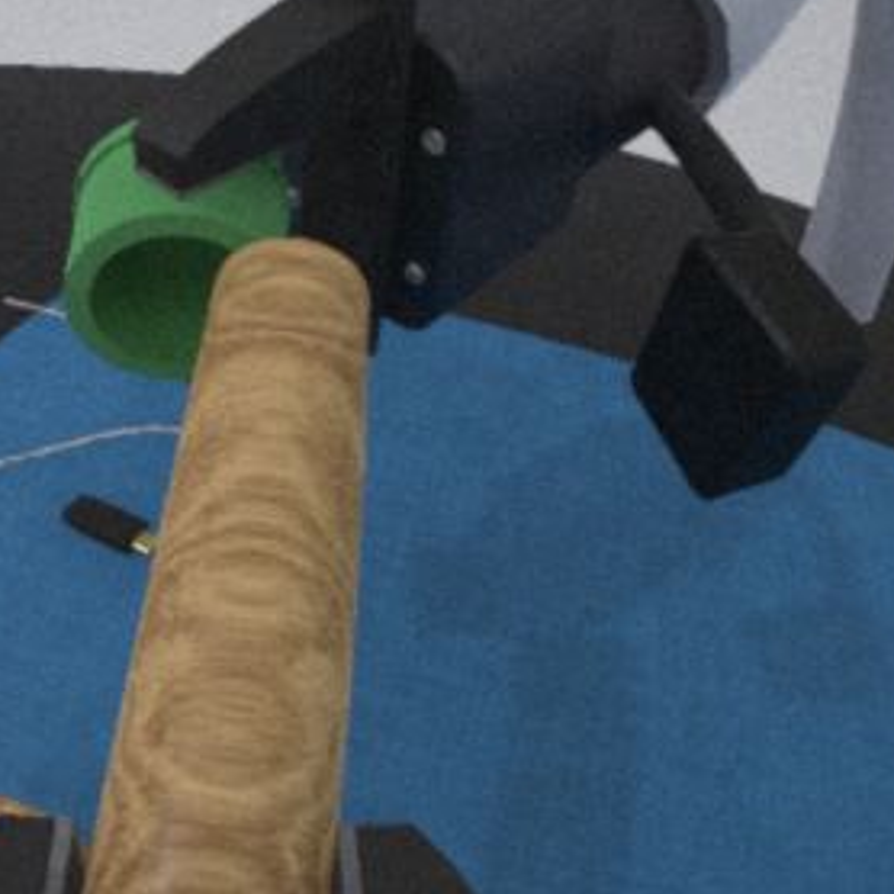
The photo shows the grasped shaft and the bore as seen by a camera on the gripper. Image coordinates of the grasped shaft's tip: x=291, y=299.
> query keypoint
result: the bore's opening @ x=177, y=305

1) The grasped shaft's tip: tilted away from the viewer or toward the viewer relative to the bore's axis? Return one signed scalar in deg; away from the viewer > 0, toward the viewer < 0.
1.4
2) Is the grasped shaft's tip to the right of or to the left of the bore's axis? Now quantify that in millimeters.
right, 20.0 mm
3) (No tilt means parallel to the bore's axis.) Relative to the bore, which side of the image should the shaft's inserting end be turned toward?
Left
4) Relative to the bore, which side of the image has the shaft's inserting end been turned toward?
Right
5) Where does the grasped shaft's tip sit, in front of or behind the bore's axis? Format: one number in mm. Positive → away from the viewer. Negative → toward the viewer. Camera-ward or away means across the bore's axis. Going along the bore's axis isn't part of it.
-2.7
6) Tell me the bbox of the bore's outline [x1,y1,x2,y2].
[88, 235, 265, 365]
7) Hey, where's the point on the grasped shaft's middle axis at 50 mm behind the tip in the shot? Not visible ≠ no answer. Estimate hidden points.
x=259, y=545
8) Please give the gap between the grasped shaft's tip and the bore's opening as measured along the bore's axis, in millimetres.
2.1 mm
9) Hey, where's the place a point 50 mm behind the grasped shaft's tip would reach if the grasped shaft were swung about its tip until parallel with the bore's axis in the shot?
x=312, y=552
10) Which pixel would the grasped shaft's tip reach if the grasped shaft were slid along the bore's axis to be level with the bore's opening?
x=290, y=291
